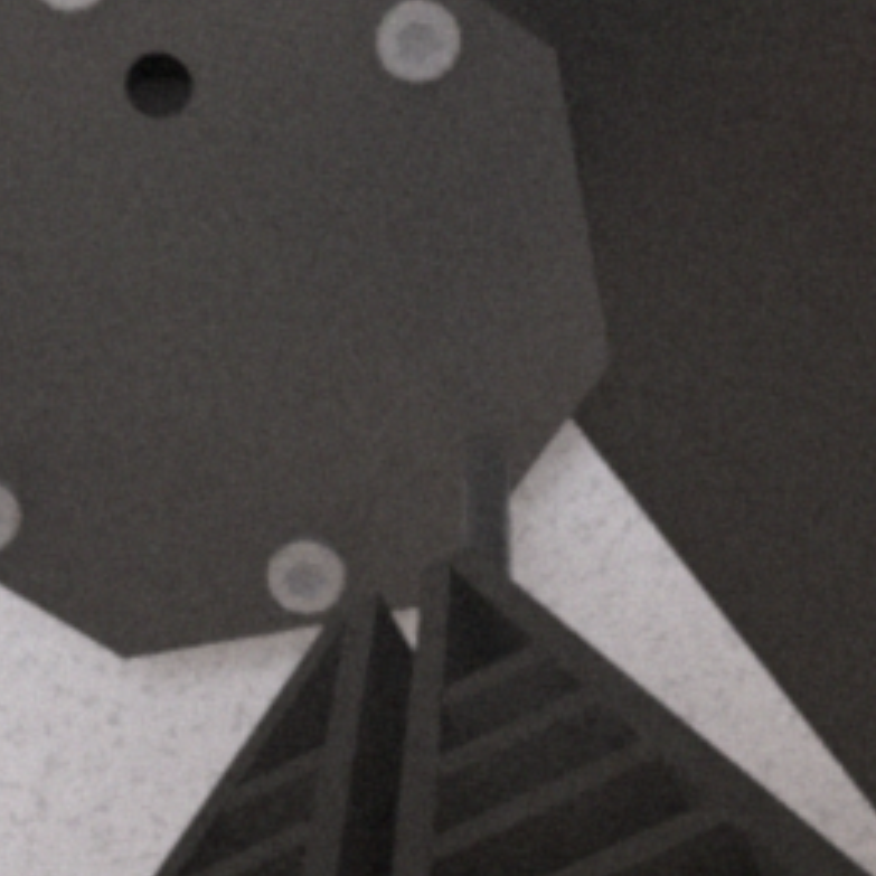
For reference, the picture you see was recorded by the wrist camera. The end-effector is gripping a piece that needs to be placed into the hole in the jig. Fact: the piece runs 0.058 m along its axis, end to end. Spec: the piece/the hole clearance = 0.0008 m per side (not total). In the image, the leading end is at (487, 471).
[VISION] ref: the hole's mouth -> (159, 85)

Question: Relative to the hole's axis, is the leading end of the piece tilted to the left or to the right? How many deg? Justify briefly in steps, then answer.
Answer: Leading end at (487, 471)
10 mm back along its center line: (486, 516)
If it were straight, that would be at (490, 519)
The difference has a component of 4.1 px to the left
At about 12.81 px/mm, that's 4.1 / 12.81 = 0.3 mm
Its tail end leans asin(0.3 / 10) = 2° that way, so its leading end points to the right
=> right, 2°
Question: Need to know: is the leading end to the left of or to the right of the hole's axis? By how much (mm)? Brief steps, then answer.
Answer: Leading end at (487, 471), hole at (159, 85)
Gap along the axis ≈ 2.0 mm
Pushed straight in, it lands at (486, 462)
Its miss has a component of 377.6 px to the right
Scale that way ≈ 12.38 px/mm
Offset = 377.6 / 12.38 = 30.5 mm
=> right, 30.5 mm
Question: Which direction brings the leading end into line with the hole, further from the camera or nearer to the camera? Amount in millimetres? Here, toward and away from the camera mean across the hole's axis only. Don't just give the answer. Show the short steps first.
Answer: Leading end at (487, 471), hole at (159, 85)
Gap along the axis ≈ 2.0 mm
Pushed straight in, it lands at (486, 462)
Its miss has a component of 326.6 px further from the camera
Scale that way ≈ 11.82 px/mm
Offset = 326.6 / 11.82 = 27.6 mm
=> nearer, 27.6 mm
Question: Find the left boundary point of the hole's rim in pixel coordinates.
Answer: (124, 80)
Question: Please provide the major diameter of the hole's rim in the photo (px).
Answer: 69 px
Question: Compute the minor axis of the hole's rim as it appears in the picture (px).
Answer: 66 px
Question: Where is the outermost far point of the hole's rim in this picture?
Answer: (155, 118)
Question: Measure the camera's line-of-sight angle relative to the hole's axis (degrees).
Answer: 14°
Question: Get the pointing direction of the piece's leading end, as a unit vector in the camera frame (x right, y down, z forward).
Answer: [0.03, -0.27, 0.96]
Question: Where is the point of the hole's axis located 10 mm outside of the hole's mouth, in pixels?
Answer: (143, 113)
